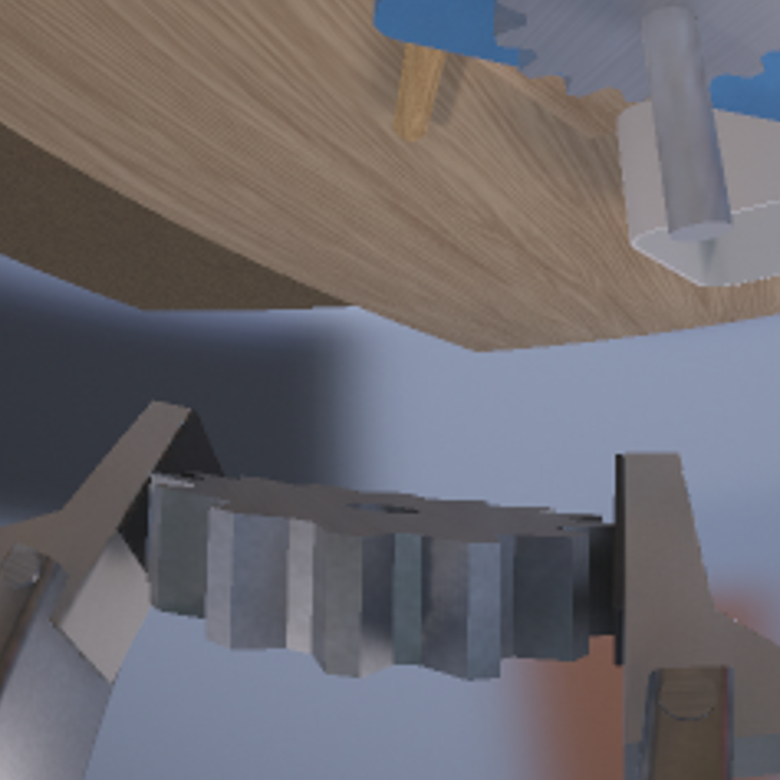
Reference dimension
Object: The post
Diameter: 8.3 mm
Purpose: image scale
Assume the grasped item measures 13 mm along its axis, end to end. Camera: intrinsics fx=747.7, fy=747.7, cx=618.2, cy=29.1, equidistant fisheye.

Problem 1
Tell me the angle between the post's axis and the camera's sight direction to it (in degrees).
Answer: 74
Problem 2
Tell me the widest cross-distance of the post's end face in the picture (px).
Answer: 65
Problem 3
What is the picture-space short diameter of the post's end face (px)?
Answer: 17
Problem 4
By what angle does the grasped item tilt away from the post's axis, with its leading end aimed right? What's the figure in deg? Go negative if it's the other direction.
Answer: 6
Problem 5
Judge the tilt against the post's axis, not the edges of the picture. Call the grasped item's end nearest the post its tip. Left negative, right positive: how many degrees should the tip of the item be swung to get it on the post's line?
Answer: -6°
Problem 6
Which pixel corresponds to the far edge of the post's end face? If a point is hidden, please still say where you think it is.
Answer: [696, 241]
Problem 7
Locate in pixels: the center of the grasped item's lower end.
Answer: [381, 508]
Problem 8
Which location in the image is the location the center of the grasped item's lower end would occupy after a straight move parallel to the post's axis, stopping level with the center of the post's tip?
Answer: [375, 240]
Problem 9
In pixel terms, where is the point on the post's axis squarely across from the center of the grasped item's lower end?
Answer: [737, 480]
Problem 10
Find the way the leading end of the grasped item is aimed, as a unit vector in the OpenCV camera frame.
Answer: [0.00, -0.85, 0.53]
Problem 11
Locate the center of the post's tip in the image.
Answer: [701, 232]
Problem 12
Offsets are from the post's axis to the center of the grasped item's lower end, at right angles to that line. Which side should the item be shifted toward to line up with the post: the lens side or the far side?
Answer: the far side
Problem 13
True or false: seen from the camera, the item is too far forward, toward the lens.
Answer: True
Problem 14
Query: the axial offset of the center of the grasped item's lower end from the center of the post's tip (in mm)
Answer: 32.1
